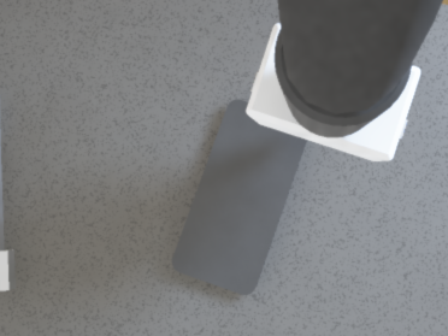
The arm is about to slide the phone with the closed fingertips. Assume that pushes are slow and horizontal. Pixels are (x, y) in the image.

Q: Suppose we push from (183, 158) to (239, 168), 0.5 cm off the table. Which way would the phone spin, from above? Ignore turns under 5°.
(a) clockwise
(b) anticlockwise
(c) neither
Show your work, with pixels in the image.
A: In the image, it goes mostly right.
The center of mass is at (242, 195).
The push's line passes above the center of mass.
Pushing right, above the center of mass, turns it clockwise.
Answer: a
